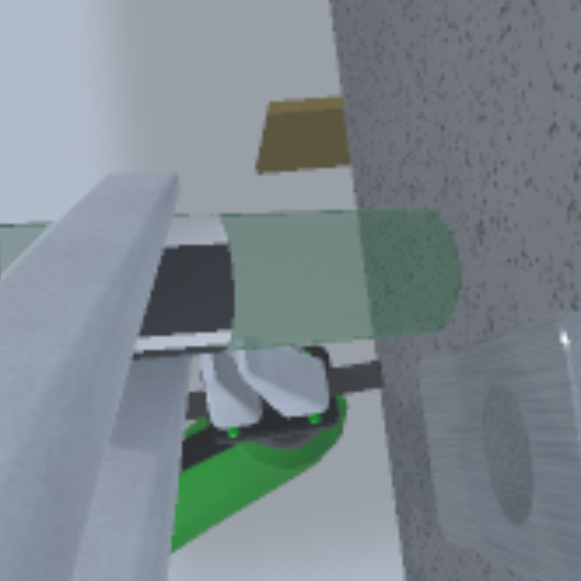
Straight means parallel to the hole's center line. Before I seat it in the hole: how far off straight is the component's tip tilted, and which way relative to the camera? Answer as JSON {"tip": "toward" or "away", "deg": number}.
{"tip": "away", "deg": 13}

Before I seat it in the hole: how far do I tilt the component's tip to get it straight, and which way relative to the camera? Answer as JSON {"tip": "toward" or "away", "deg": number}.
{"tip": "toward", "deg": 13}

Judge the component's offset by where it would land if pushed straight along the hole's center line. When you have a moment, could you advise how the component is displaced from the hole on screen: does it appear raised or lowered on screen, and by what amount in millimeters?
Raised, 30 mm

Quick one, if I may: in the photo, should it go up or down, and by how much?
Down, 30 mm

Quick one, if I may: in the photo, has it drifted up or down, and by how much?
Up, 30 mm

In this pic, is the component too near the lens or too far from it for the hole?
Too far

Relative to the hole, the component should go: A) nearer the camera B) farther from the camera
A
